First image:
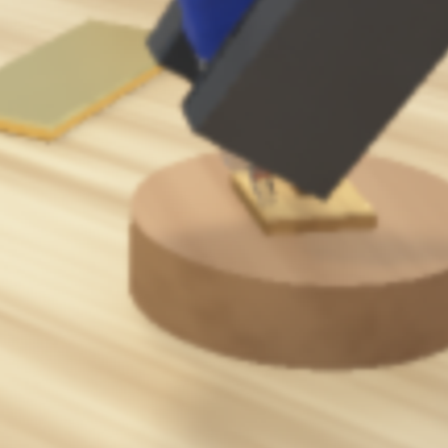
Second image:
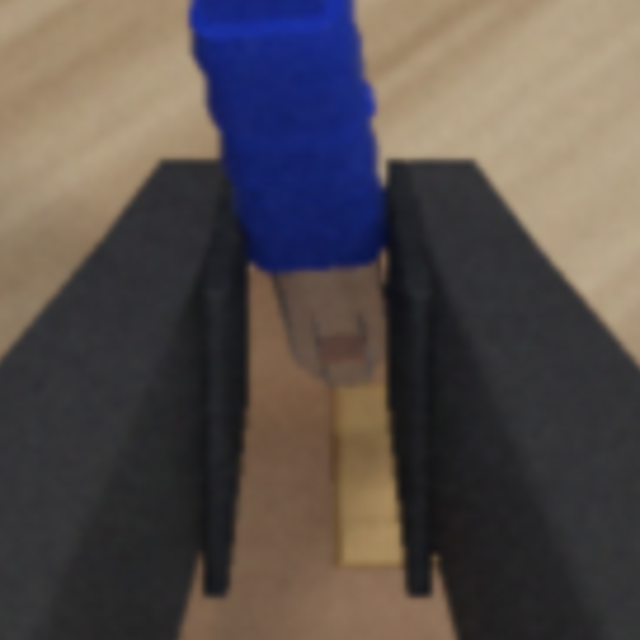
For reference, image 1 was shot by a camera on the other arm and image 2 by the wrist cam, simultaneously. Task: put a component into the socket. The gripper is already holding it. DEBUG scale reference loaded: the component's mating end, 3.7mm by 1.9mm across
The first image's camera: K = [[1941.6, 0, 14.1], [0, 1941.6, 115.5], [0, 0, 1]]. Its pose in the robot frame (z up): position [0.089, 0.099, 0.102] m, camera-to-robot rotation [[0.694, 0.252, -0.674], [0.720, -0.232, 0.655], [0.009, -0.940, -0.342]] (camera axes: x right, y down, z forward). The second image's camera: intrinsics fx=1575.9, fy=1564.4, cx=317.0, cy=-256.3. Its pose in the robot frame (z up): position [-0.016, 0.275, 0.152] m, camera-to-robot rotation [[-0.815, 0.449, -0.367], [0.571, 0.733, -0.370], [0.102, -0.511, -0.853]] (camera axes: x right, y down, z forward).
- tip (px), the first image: (265, 197)
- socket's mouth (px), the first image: (302, 190)
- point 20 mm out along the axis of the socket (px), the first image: (312, 33)
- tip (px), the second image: (348, 376)
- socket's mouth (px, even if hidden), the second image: (431, 470)
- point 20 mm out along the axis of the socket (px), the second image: (477, 438)
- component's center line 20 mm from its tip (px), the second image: (321, 248)
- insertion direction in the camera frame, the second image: [-0.10, 0.51, 0.85]
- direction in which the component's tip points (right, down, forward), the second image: [0.11, 0.74, 0.66]
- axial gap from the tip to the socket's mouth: 2.3 mm
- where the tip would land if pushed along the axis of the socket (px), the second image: (345, 380)
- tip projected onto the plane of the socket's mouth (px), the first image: (264, 215)
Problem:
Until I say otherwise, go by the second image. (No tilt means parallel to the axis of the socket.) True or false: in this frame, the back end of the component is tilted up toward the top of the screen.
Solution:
True
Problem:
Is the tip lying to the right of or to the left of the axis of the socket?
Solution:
left
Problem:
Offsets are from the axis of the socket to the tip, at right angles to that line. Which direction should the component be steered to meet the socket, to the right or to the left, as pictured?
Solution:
It should be steered to the right.
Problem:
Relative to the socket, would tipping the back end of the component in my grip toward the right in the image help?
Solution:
Yes
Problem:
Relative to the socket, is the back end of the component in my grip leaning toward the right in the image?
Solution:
No
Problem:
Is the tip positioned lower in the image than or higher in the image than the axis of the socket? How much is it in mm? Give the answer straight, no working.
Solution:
6.8 mm higher
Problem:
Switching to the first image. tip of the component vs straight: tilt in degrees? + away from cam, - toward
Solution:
+17°
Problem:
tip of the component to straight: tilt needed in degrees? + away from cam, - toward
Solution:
-17°
